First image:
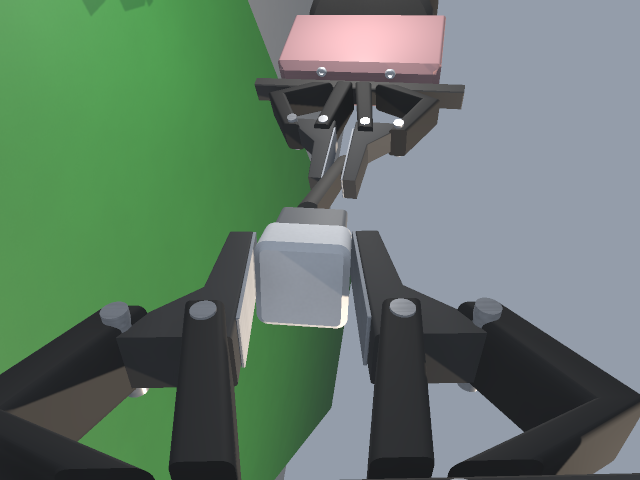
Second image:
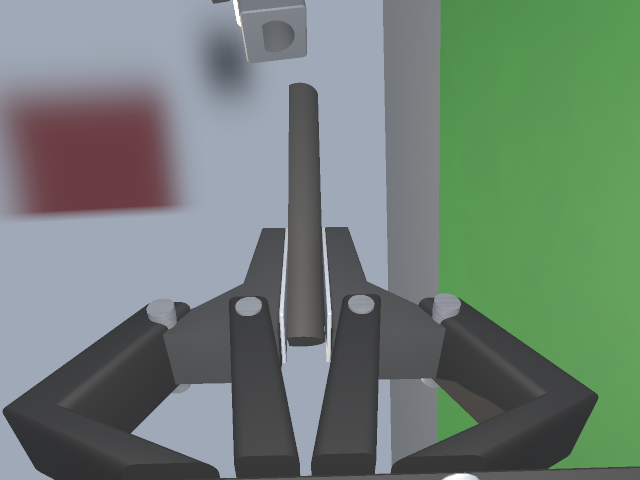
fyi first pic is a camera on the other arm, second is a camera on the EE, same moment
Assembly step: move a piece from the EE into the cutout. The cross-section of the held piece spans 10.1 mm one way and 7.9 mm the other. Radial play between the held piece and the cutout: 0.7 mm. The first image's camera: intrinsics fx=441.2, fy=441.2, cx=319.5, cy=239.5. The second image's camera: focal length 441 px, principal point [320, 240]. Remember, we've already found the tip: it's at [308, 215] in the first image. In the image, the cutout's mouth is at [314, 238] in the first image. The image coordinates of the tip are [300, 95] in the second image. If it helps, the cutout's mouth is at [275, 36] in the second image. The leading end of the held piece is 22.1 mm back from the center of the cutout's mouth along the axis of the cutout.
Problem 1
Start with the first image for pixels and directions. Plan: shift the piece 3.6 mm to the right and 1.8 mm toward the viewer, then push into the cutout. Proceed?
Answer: No. Tilt the piece's back end 8 degrees to the left and 4 degrees away from the viewer, pivoting on its tip. Then make that move, and guide it straight in.
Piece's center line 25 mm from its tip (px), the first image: [325, 193]
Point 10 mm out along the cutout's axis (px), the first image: [317, 226]
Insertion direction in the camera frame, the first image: [-0.08, 0.38, -0.92]
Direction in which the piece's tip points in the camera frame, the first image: [-0.23, 0.40, -0.89]
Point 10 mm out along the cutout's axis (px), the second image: [280, 62]
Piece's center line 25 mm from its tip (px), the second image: [300, 171]
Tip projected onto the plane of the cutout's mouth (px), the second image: [288, 37]
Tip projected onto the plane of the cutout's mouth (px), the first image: [300, 240]
